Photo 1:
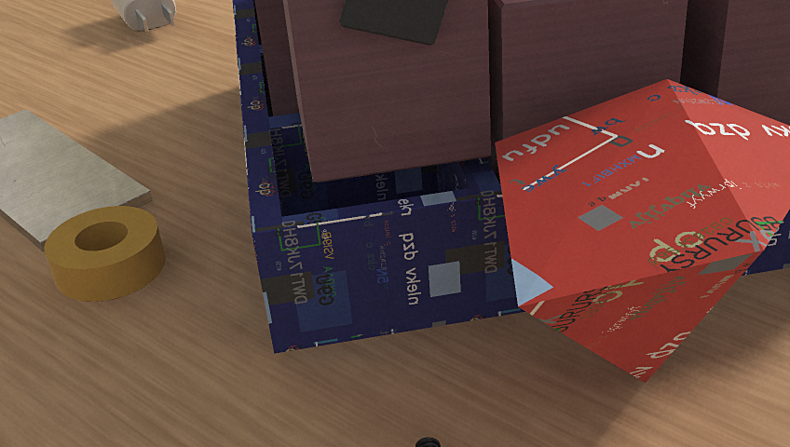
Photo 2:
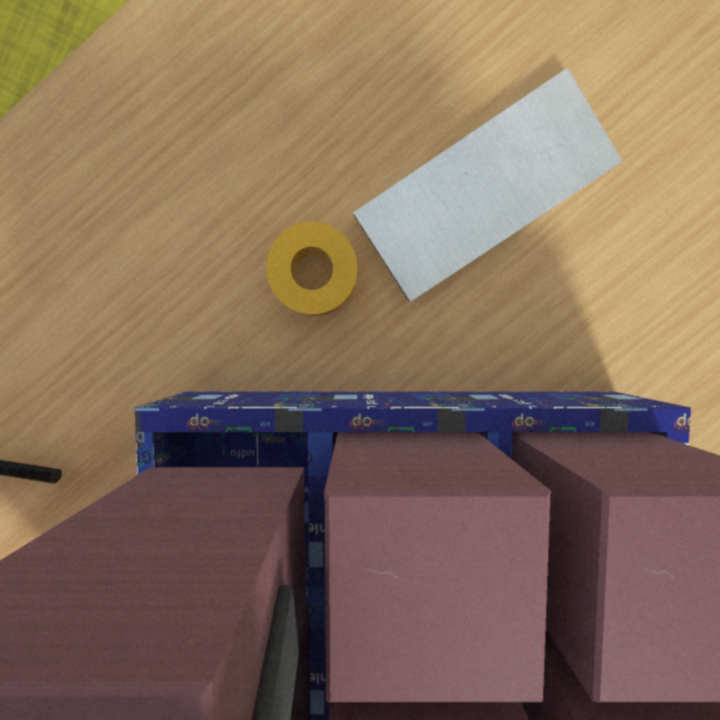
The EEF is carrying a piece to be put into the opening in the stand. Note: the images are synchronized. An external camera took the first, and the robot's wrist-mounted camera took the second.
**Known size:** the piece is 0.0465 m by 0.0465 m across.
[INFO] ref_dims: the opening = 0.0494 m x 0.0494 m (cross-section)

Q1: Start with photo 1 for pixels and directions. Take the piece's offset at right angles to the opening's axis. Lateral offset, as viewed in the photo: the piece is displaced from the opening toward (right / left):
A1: Right
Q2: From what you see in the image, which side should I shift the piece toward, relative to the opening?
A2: The left
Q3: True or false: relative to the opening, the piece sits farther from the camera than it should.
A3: True
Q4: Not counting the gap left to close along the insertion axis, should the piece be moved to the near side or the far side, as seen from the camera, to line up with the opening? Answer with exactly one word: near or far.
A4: near
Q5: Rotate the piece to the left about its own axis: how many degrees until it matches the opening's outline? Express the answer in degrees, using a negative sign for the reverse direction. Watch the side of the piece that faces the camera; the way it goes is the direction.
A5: 0
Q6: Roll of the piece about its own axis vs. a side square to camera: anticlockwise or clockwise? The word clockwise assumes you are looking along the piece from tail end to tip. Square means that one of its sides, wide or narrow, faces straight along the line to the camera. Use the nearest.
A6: Anticlockwise
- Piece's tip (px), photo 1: (388, 130)
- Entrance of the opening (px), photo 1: (363, 156)
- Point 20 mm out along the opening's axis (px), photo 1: (356, 91)
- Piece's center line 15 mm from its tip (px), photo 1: (384, 81)
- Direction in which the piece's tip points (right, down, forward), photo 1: [0.07, 0.83, 0.56]
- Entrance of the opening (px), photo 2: (231, 507)
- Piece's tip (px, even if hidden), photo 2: (229, 540)
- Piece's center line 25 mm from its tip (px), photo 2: (198, 589)
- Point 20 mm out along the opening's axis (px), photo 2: (209, 537)
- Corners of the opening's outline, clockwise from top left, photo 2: (152, 432), (307, 432), (309, 581), (158, 581)
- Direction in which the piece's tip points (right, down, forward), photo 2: [0.00, -0.08, 1.00]
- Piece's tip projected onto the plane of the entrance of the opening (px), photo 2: (235, 531)
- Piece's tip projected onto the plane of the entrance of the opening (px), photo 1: (390, 150)
